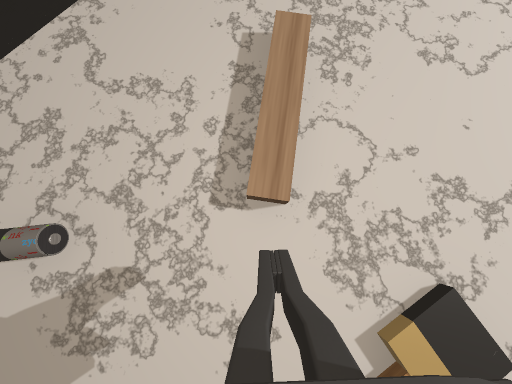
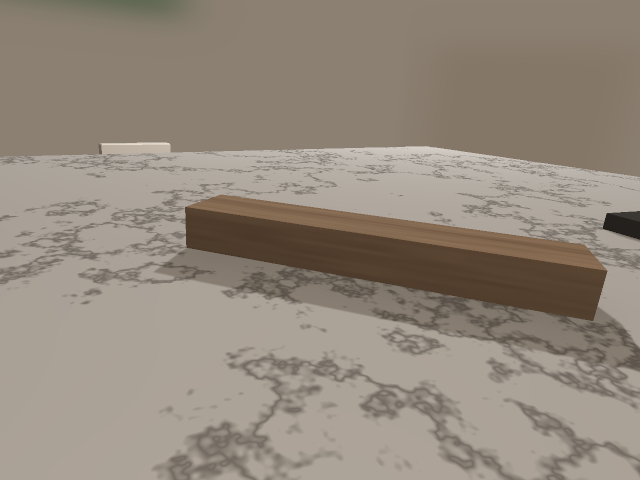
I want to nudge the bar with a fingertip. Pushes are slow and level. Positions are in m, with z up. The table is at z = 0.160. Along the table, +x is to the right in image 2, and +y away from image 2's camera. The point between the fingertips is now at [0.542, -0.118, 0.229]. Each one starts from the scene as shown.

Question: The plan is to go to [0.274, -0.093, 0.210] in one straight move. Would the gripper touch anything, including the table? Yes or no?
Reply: No

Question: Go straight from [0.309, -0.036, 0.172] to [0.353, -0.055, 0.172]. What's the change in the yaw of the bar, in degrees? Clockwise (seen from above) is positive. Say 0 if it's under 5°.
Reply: 0

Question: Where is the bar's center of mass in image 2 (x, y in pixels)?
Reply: [373, 246]

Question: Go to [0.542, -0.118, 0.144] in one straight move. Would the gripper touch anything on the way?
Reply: Yes

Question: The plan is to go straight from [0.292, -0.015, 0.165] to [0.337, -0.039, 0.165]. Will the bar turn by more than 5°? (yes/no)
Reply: no

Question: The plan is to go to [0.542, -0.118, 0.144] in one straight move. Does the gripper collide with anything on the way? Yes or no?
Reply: Yes

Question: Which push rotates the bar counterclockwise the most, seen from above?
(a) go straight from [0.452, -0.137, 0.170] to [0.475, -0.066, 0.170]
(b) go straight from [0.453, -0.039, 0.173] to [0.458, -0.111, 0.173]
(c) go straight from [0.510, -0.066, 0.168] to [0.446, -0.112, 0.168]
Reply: (a)

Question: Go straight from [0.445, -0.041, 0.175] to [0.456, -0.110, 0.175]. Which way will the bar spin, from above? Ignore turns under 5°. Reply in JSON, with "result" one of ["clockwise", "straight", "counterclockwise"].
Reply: {"result": "clockwise"}
